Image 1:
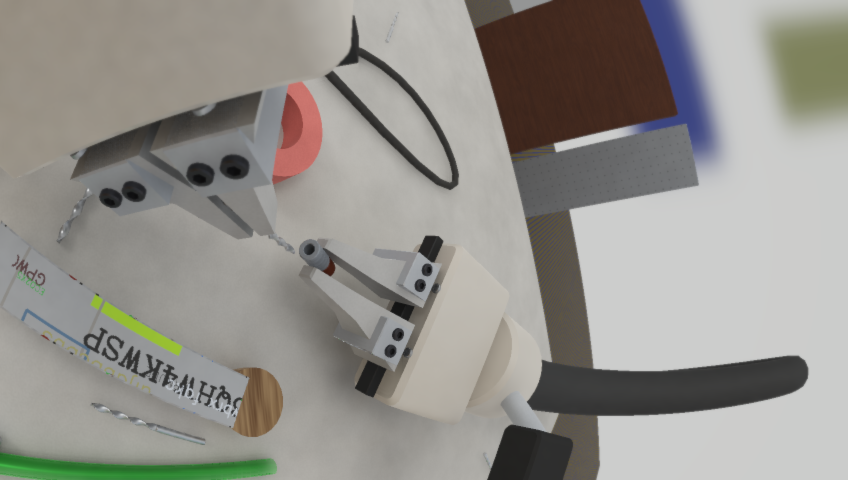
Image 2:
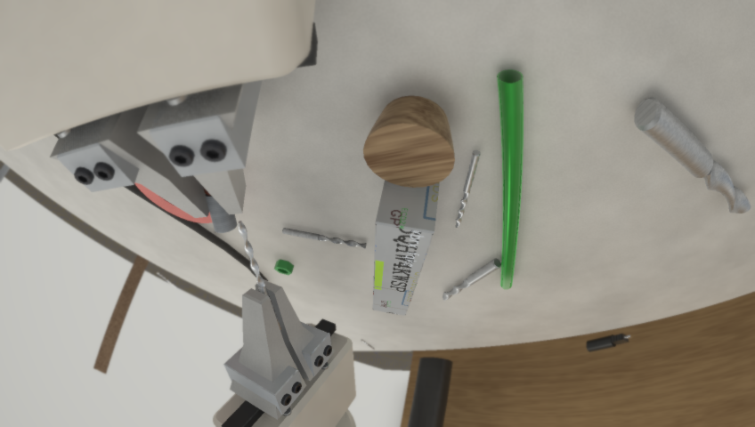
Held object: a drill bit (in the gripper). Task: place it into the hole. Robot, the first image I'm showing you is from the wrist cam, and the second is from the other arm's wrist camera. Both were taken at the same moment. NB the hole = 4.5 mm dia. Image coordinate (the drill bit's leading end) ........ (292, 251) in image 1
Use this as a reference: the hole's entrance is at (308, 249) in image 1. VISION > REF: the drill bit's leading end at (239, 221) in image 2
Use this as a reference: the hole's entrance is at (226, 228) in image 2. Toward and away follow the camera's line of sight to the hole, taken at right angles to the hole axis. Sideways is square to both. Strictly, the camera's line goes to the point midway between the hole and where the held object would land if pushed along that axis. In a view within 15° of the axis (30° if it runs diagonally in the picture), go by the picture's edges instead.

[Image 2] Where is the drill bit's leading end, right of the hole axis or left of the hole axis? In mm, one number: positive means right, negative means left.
6
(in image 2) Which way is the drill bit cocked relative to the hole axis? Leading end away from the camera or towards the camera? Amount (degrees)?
5° away
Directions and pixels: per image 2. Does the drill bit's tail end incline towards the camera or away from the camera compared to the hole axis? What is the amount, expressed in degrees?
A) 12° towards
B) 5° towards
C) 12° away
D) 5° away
B
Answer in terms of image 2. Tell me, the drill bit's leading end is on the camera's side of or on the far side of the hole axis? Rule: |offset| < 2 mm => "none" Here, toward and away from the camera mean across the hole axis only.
Far side
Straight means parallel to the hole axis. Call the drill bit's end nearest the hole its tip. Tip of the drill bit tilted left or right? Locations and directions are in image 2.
Left
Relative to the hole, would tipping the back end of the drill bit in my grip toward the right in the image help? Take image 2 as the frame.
No
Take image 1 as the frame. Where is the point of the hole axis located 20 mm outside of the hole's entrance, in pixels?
(290, 227)
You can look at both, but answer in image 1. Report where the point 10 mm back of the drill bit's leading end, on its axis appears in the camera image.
(282, 243)
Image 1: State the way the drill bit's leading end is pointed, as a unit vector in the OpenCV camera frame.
[0.04, 0.30, 0.95]
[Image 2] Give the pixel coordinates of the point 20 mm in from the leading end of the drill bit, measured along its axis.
(255, 268)
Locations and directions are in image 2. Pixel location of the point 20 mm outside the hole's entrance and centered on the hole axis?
(239, 274)
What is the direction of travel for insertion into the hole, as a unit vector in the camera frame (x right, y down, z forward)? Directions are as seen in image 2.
[-0.07, -0.91, -0.41]
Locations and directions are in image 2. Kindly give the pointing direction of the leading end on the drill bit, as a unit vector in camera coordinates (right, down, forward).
[-0.16, -0.92, -0.36]
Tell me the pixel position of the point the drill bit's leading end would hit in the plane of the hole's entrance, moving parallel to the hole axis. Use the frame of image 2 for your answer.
(239, 220)
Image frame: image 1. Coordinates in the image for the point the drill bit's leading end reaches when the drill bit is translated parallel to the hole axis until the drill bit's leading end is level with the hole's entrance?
(292, 251)
